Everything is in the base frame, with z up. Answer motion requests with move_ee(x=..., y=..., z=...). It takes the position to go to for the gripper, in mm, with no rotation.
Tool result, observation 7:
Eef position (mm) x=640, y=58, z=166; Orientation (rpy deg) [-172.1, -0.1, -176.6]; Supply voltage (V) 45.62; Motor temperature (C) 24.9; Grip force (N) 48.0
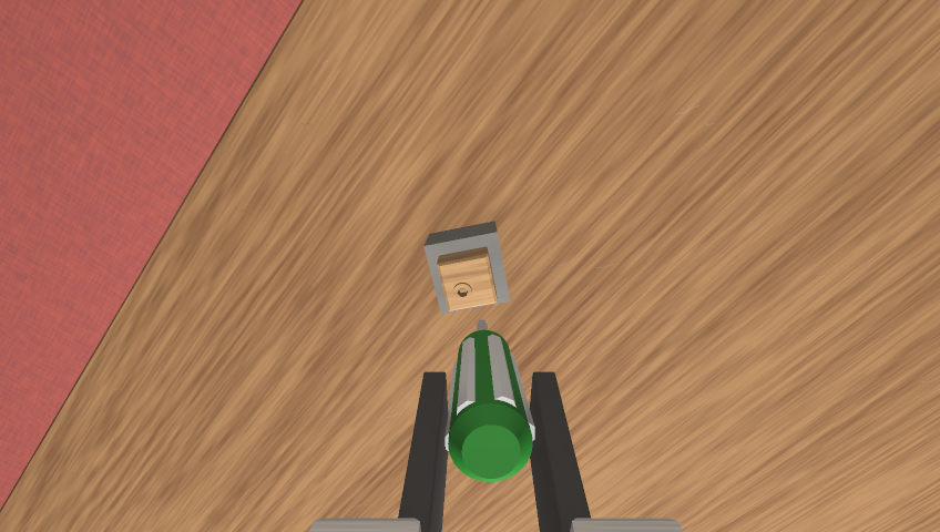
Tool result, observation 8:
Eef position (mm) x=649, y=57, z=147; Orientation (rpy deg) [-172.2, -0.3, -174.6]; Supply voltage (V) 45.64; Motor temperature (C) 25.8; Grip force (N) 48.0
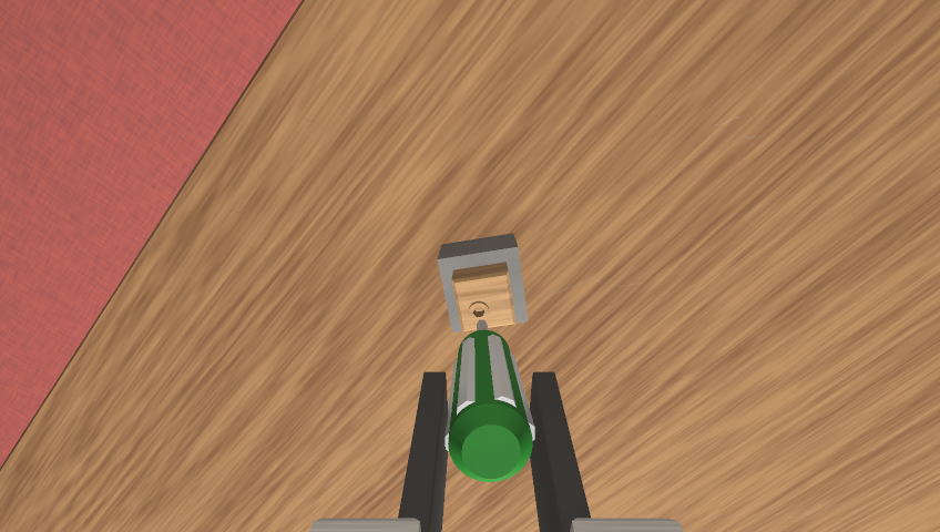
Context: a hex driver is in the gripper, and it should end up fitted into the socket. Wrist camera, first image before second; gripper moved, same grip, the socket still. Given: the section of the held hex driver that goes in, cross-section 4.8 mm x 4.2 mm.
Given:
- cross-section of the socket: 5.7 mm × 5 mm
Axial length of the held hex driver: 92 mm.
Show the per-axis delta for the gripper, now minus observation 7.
x=9, y=-1, z=-19
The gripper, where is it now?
x=649, y=57, z=147
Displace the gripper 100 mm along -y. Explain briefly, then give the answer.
Now at x=649, y=57, z=147
Move by x=0, y=-100, z=0
x: 649 + 0 = 649
y: 57 - 100 = -43
z: 147 + 0 = 147
Answer: move_ee(x=649, y=-43, z=147)
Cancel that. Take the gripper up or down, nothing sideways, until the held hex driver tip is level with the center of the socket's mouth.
move_ee(x=649, y=57, z=135)
